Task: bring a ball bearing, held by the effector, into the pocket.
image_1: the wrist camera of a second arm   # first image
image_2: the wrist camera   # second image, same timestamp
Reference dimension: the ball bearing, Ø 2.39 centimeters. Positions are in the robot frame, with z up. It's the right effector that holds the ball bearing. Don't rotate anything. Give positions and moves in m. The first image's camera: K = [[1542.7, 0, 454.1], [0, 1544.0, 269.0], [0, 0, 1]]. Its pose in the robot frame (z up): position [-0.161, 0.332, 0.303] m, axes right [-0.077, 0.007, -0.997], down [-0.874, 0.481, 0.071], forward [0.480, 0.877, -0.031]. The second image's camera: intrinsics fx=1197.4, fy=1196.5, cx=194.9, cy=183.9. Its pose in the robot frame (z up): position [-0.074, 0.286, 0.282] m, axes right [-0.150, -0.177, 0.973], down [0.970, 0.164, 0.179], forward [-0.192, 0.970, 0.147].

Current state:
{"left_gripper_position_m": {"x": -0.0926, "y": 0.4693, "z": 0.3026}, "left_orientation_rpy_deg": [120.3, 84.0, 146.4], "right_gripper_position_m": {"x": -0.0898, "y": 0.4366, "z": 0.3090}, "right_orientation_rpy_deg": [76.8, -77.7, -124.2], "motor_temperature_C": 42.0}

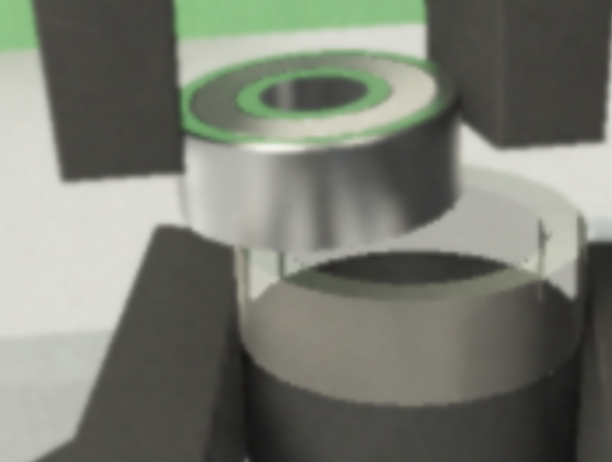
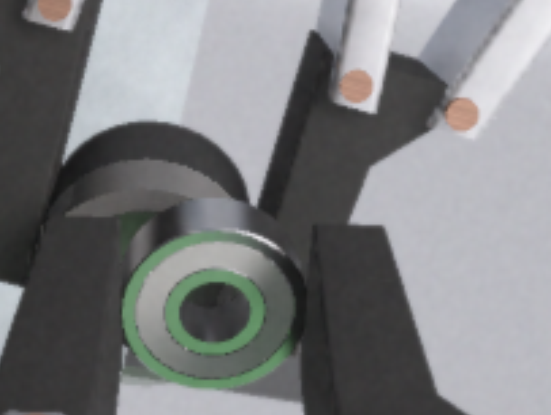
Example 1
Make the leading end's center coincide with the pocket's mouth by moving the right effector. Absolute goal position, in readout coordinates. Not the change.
{"x": -0.0876, "y": 0.4468, "z": 0.3018}
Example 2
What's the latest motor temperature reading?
42.0 C
